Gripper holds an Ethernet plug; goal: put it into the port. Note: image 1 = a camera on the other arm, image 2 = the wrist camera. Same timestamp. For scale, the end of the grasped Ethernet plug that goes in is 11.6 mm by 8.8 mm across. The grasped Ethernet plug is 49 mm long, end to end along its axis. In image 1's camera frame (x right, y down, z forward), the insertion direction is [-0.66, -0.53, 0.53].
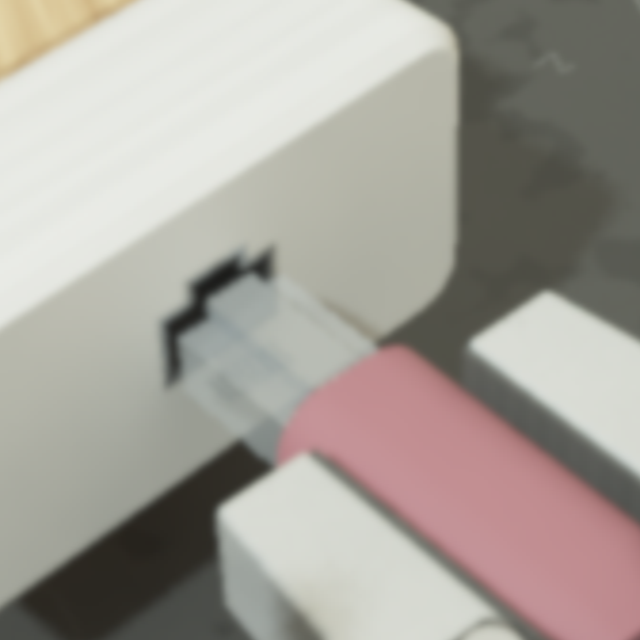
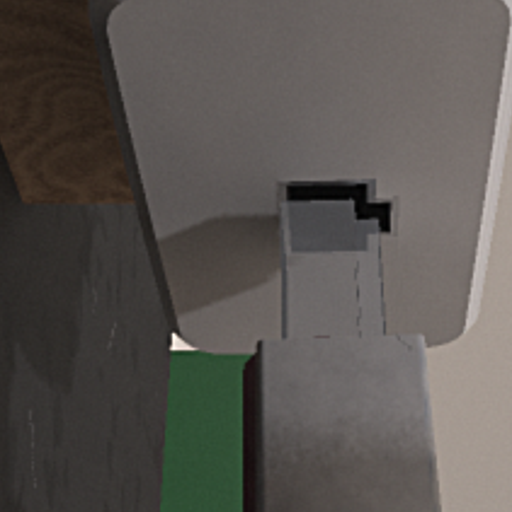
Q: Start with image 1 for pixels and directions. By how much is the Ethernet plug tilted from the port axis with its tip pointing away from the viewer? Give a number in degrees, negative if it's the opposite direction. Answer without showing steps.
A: 1
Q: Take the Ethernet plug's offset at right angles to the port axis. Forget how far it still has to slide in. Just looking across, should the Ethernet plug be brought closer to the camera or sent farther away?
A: closer
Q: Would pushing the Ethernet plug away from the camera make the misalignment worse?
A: Yes
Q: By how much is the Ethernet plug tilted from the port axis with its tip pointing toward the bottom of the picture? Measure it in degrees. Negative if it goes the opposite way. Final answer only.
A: -2
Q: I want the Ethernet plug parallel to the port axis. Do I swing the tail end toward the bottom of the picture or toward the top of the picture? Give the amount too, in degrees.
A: up, 2°
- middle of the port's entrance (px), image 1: (219, 316)
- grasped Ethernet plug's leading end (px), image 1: (232, 331)
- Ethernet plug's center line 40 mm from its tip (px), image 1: (555, 593)
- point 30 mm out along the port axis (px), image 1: (465, 496)
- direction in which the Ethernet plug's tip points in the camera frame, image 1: [-0.63, -0.55, 0.55]
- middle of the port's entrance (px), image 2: (328, 219)
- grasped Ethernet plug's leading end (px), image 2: (319, 233)
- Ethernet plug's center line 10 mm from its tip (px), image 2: (322, 327)
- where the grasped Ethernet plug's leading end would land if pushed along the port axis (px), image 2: (318, 219)
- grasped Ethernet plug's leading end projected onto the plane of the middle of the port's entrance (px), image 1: (220, 323)
